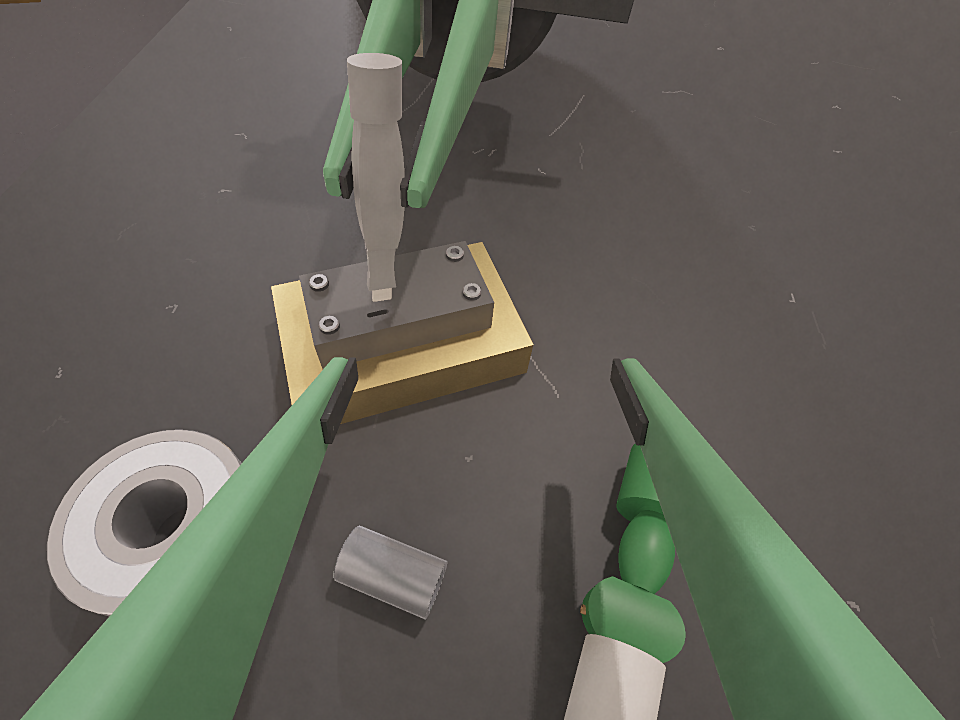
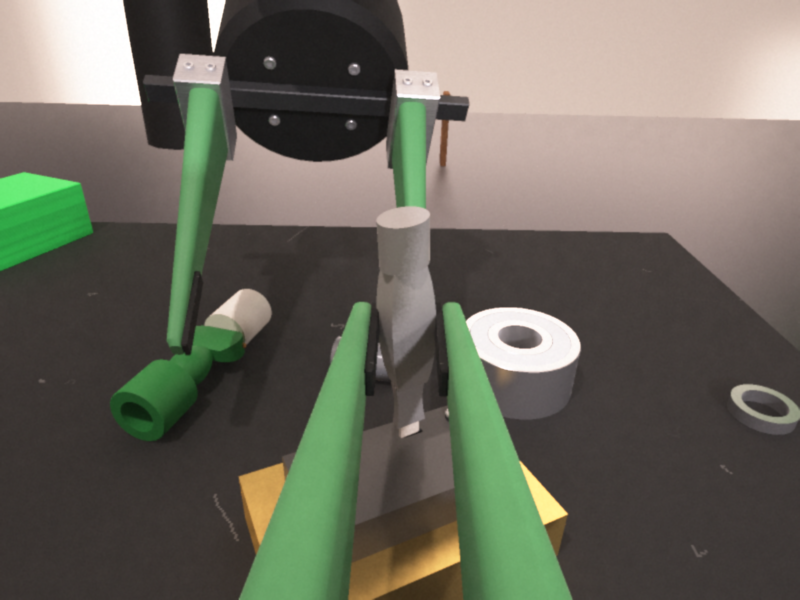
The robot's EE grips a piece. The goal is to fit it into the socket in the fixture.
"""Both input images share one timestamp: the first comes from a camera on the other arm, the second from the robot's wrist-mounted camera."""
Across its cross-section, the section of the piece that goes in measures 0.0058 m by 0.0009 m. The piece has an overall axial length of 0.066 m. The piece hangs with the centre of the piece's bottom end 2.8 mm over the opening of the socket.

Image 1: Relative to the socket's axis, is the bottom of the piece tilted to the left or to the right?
Left
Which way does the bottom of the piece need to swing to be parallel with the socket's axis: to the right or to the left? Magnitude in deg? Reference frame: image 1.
Right, 5°
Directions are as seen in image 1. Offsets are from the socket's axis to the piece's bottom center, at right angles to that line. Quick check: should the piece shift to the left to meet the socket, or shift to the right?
It should shift to the left.
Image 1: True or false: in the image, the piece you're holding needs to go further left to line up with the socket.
True
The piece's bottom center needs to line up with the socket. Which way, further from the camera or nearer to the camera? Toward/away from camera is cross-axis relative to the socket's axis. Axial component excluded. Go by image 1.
Nearer
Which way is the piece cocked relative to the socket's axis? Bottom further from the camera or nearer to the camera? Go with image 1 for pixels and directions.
Nearer
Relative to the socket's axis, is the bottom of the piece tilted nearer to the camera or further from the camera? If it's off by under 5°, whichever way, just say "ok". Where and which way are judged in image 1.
Nearer
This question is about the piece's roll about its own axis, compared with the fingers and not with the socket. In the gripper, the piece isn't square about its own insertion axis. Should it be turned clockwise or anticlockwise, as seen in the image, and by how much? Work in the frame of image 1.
clockwise, 27°
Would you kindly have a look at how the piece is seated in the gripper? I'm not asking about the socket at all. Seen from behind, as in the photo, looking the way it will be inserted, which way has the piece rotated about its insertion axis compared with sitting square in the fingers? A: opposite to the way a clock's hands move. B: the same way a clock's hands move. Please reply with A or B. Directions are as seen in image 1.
A
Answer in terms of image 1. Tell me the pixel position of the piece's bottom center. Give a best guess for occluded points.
[381, 299]
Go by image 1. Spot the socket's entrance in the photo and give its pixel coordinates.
[377, 313]
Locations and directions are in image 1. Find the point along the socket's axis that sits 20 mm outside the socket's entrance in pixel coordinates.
[369, 266]
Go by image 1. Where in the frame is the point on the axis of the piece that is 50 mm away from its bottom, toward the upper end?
[377, 137]
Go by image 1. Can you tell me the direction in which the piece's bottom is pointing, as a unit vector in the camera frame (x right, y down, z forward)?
[-0.11, 0.66, 0.74]
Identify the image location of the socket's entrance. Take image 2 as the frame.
[411, 433]
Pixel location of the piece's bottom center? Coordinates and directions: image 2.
[409, 433]
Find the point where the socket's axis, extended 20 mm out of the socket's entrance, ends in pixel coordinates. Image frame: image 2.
[414, 375]
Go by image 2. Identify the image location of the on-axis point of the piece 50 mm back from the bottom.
[405, 283]
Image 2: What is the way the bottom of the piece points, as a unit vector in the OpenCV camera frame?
[0.03, 0.80, 0.60]
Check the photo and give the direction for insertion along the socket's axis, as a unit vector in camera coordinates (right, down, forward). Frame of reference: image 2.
[-0.02, 0.87, 0.48]
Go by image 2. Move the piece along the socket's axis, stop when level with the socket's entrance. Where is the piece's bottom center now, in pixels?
[408, 441]
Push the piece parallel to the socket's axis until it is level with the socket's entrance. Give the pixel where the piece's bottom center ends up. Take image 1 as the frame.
[382, 305]
